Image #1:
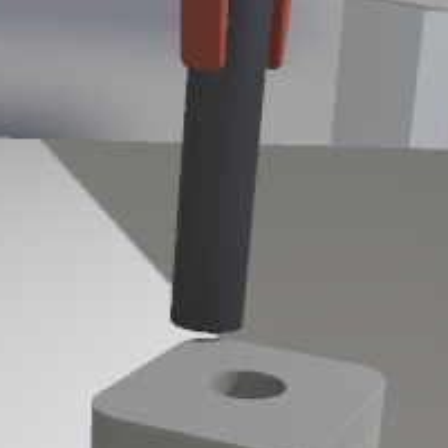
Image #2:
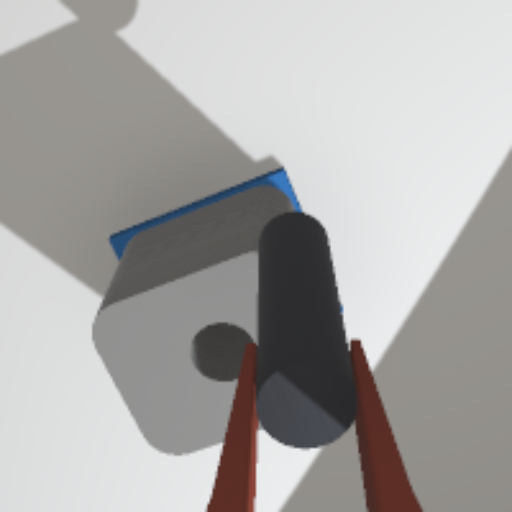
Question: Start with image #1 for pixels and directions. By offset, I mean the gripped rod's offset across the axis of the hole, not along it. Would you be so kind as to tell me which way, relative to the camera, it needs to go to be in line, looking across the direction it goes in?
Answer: Toward the camera
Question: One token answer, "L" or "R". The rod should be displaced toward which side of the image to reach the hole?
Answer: R
